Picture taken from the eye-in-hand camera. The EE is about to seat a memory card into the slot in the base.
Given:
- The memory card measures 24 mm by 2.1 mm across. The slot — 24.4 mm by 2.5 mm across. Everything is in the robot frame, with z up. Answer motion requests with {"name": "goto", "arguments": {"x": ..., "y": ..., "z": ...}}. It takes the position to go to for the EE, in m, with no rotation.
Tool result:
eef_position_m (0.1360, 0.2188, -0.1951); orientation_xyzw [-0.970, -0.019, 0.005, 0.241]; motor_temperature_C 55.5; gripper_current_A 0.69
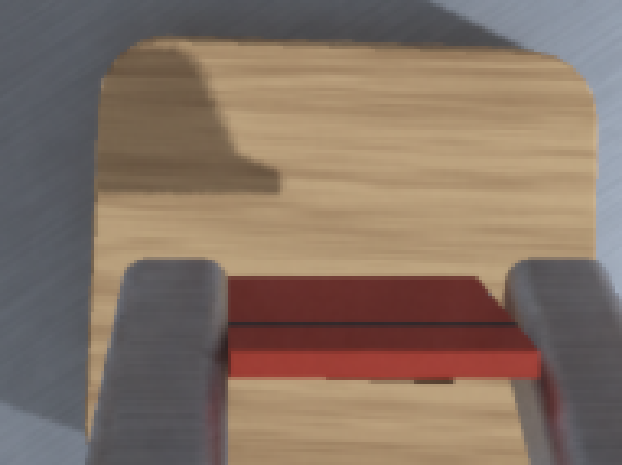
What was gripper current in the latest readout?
0.69 A
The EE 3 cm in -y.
{"name": "goto", "arguments": {"x": 0.1360, "y": 0.1888, "z": -0.1951}}
